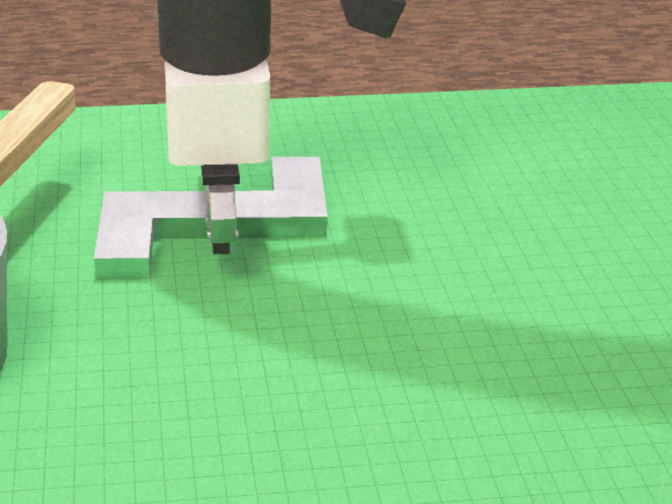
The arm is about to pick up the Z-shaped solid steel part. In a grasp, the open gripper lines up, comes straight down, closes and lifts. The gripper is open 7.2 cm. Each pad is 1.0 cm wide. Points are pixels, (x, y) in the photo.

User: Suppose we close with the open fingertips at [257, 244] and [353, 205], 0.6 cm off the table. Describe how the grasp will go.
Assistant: It slips out as the fingers close.
